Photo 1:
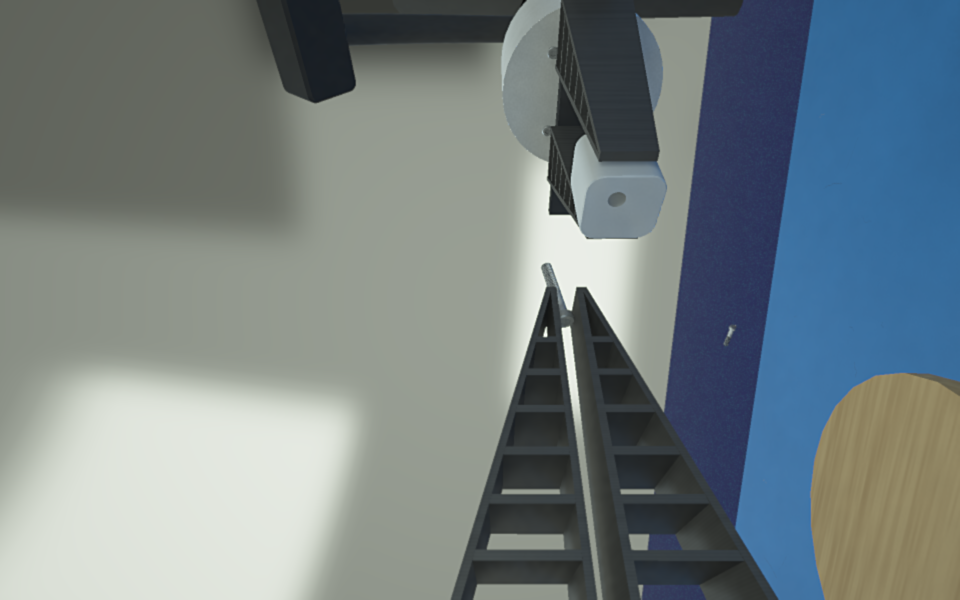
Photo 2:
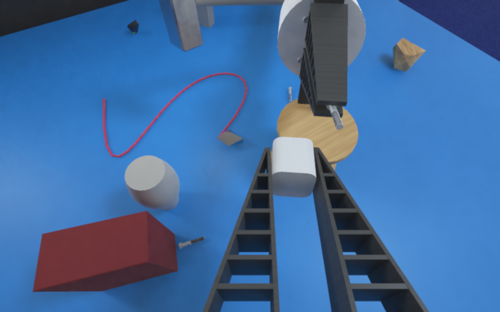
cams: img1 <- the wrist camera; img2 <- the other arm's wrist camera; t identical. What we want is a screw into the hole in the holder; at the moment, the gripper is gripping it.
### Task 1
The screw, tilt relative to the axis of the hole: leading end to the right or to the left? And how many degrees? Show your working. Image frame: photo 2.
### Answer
Leading end at [339, 126]
20 mm back along its center line: [332, 108]
If it were straight, that would be at [334, 103]
The difference has a component of 2.3 px to the left
At about 1.76 px/mm, that's 2.3 / 1.76 = 1.3 mm
Its tail end leans asin(1.3 / 20) = 4° that way, so its leading end points to the right
=> Right, 4°
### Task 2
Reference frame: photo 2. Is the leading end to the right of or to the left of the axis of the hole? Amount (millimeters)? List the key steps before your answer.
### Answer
Leading end at [339, 126], hole at [285, 148]
Gap along the axis ≈ 0.4 mm
Pushed straight in, it lands at [339, 127]
Its miss has a component of 55.5 px to the right
Scale that way ≈ 1.79 px/mm
Offset = 55.5 / 1.79 = 31.0 mm
=> Right, 31.0 mm
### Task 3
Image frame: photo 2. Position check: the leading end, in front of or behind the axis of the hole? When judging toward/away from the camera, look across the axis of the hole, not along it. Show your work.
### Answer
Photo 2: leading end at [339, 126], hole at [285, 148]
Photo 1: leading end at [546, 266], hole at [616, 199]
Let g be the gap along the axis, d the offset away from photo 2's camera, and s the offset to the right in photo 2
s ≈ 31.0 mm
In photo 2 it looks 11.5 mm out along the axis: 0.74 g - 0.66 d + 0.1 s = 11.5
In photo 1 it looks 13.9 mm out along the axis: 0.62 g + 0.47 d + 0.63 s = 13.9
Solving: g = 0.3 mm, d = -12.4 mm
=> In front
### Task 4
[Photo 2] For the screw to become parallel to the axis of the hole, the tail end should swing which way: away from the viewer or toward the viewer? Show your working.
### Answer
Leading end at [339, 126]
20 mm back along its center line: [332, 108]
If it were straight, that would be at [334, 103]
The difference has a component of 3.8 px away from the viewer
At about 1.32 px/mm, that's 3.8 / 1.32 = 2.9 mm
Its tail end leans asin(2.9 / 20) = 8° that way, so its leading end points toward the viewer
=> Toward
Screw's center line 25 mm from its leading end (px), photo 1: [564, 320]
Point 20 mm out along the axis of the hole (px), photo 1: [629, 244]
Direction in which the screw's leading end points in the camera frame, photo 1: [-0.15, -0.72, 0.68]
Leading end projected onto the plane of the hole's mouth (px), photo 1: [546, 265]
